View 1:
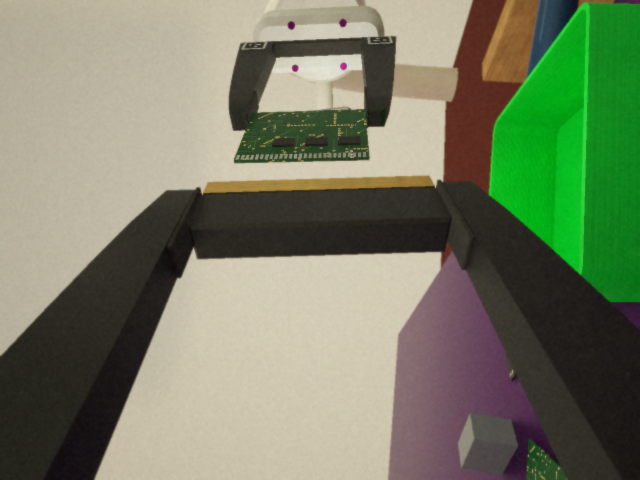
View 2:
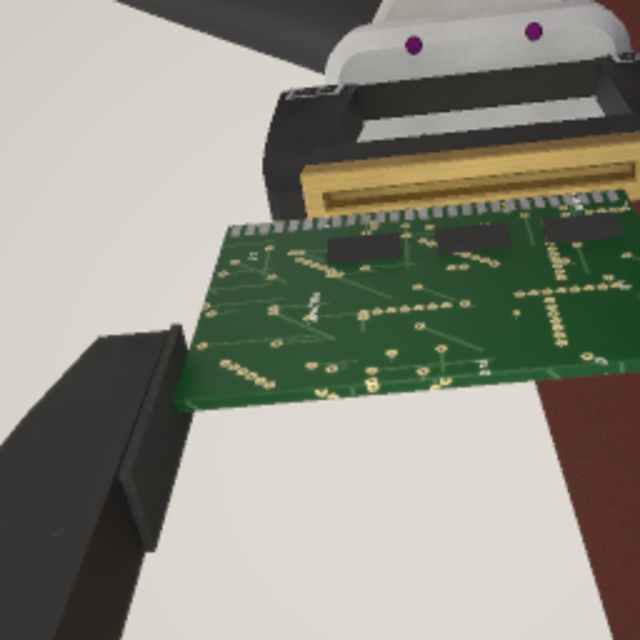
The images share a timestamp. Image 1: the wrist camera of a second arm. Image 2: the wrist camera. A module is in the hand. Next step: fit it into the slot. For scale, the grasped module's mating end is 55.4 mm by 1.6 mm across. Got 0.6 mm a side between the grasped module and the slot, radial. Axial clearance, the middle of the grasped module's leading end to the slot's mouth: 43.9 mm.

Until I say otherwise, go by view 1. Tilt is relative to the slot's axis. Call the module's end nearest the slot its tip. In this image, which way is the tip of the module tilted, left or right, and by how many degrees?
Left, 3 degrees
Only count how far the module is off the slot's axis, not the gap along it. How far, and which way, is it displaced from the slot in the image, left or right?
6 mm left
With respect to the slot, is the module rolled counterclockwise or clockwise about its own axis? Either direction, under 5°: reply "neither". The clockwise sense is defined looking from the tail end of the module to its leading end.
neither
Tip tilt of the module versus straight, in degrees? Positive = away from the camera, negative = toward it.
+7°
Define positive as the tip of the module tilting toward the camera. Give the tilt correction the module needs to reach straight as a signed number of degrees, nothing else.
7
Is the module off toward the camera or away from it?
away
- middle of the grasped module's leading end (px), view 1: (300, 160)
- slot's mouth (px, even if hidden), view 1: (319, 194)
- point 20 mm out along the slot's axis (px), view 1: (318, 165)
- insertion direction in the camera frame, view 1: [0.02, 0.59, -0.81]
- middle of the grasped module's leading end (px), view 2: (425, 212)
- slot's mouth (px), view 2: (478, 187)
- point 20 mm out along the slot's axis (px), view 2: (479, 219)
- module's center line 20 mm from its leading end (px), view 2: (431, 276)
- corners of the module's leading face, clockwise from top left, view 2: (233, 224), (618, 188), (617, 199), (235, 235)
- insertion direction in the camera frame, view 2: [0.05, -0.50, 0.86]
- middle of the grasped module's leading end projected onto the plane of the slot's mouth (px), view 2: (435, 142)
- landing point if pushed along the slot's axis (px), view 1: (297, 219)
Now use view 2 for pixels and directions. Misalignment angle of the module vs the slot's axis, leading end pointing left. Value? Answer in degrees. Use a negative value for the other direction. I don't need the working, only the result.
4
